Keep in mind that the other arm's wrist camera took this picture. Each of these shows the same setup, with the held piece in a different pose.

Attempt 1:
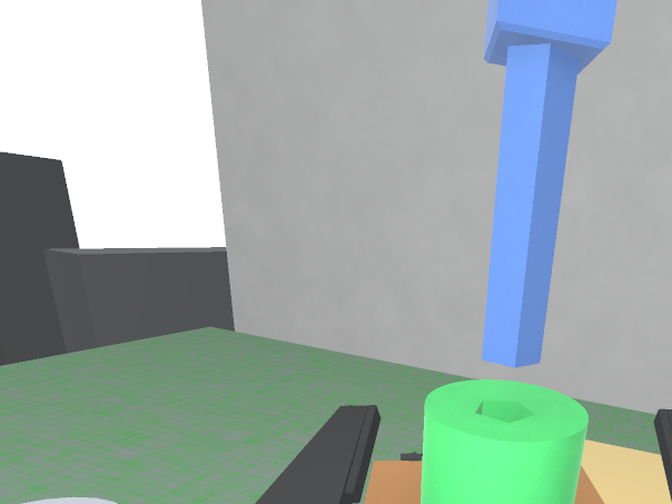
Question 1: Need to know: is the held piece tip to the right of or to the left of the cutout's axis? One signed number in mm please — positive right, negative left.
0.0
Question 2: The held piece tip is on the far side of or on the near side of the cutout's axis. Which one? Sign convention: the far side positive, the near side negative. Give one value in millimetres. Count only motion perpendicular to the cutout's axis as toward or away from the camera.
0.0
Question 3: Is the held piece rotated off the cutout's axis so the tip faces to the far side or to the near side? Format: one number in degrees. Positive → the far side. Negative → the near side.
0.0
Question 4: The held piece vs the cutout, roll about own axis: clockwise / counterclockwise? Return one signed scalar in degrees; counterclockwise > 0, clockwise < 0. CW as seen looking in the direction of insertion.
0.0

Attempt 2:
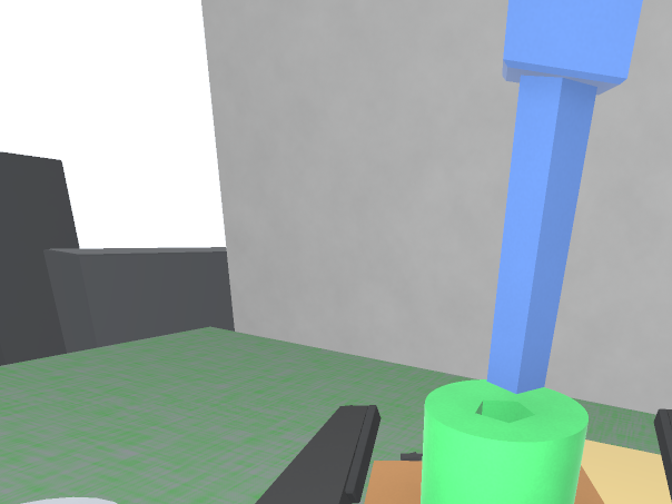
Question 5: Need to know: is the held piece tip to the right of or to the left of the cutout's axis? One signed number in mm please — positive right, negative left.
2.3
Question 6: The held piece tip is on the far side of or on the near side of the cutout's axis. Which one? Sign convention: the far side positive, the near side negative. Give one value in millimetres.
0.9
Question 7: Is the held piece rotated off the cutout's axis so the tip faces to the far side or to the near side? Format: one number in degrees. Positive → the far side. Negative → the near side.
8.1
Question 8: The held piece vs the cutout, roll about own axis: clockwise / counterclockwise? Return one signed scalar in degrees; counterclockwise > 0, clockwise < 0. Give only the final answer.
-7.1

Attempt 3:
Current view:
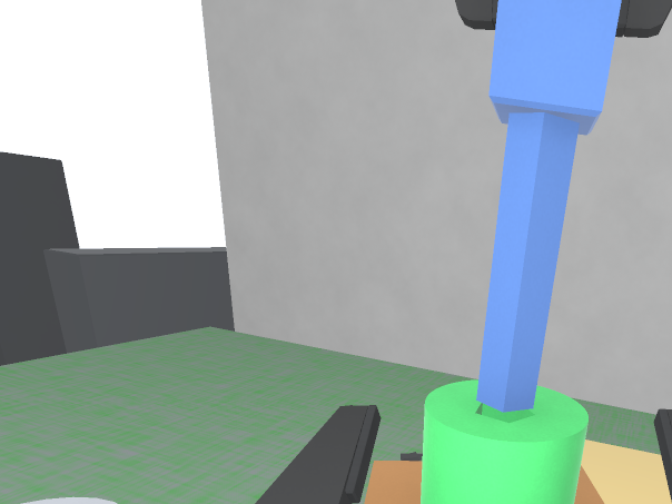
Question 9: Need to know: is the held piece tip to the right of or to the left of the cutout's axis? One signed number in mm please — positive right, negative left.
0.1
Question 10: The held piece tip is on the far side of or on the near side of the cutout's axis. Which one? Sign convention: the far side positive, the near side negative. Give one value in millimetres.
0.1
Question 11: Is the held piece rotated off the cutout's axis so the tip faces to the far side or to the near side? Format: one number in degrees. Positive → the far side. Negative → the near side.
0.8
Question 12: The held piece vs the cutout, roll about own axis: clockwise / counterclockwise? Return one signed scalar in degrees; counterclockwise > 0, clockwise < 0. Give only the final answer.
-12.9
